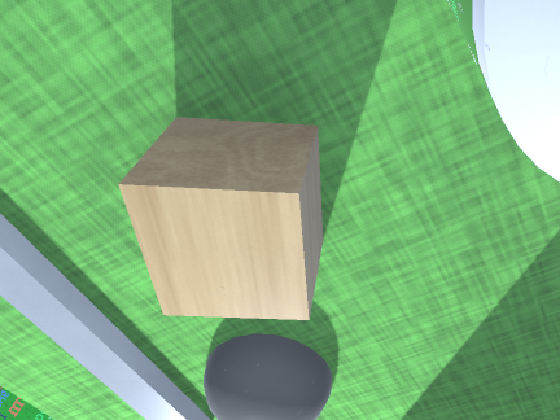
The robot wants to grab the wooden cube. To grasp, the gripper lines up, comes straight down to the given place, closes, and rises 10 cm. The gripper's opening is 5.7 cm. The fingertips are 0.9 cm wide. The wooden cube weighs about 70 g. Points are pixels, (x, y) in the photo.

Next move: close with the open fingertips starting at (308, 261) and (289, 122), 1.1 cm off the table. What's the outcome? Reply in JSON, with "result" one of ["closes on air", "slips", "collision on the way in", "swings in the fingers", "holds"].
{"result": "holds"}
